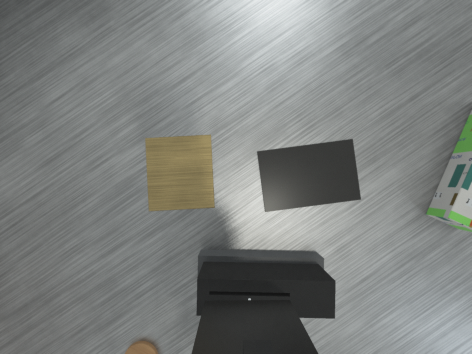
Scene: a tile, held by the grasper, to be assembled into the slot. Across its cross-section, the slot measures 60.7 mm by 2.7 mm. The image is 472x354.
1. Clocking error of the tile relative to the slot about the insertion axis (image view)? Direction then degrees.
CCW 2 deg
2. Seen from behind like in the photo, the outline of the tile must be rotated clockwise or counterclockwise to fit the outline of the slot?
clockwise
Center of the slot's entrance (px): (249, 293)
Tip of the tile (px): (247, 301)
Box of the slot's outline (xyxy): [209, 291, 290, 296]
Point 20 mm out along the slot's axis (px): (251, 307)
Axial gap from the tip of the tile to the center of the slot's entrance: 10.5 mm
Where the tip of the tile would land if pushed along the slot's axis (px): (246, 295)
